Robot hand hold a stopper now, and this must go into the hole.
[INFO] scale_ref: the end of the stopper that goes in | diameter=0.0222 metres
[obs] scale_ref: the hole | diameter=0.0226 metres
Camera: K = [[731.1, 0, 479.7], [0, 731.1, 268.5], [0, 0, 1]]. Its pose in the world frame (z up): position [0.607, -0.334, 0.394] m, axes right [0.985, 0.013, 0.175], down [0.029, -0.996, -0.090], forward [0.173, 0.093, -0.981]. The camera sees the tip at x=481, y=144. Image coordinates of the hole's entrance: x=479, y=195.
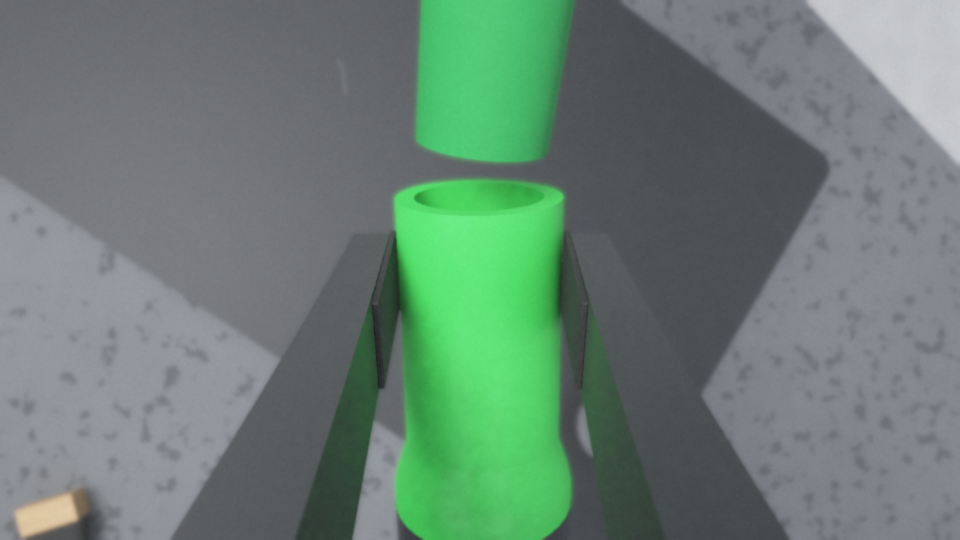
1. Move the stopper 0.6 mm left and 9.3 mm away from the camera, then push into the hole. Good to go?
Not yet. Swing the stopper's rear end 7° left and 5° away from the camera, pivoting on its tip. Then make that move, and push it straight in.
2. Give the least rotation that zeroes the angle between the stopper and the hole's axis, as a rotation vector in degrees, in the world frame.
[-6, -3, 5]
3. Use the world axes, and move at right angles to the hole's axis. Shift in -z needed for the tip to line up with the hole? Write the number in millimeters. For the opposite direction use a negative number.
8.5
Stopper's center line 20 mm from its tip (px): x=496, y=9
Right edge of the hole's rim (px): x=544, y=195
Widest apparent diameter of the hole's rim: 130 px
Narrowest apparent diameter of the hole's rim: 28 px
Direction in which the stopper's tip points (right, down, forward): [-0.11, 0.92, 0.39]
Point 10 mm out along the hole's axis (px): x=478, y=137
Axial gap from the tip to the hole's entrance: 10.3 mm
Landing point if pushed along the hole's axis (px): x=482, y=208
